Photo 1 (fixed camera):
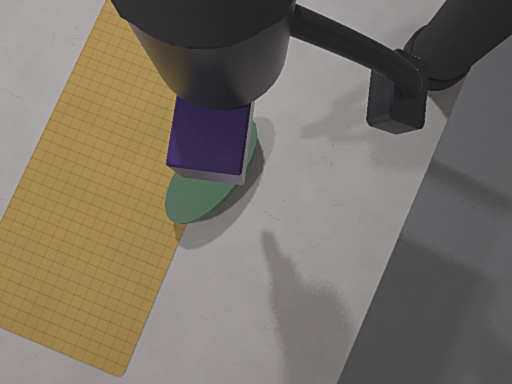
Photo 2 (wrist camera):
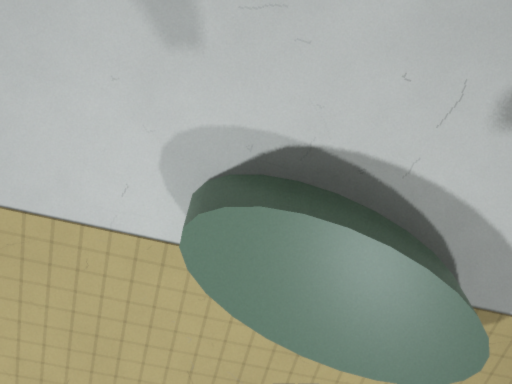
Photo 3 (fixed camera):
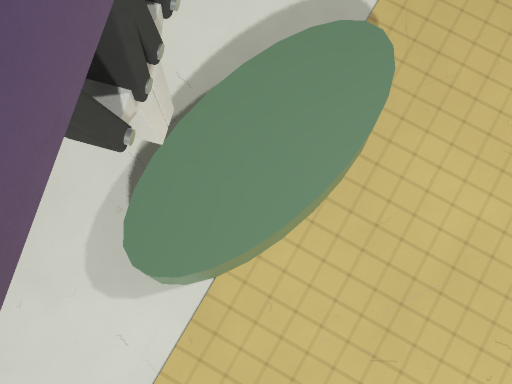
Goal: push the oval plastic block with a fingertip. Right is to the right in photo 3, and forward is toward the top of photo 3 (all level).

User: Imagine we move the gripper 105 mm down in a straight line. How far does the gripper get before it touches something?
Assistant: About 82 mm
